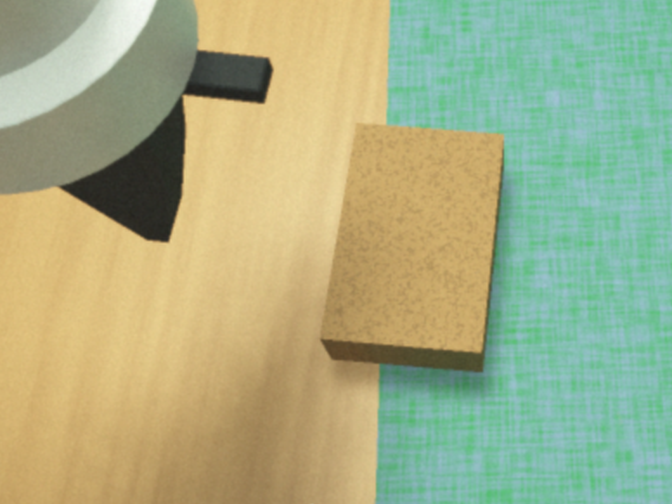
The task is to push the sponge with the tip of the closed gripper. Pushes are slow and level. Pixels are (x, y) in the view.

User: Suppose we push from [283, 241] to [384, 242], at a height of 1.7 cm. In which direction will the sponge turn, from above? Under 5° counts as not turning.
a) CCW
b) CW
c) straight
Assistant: c
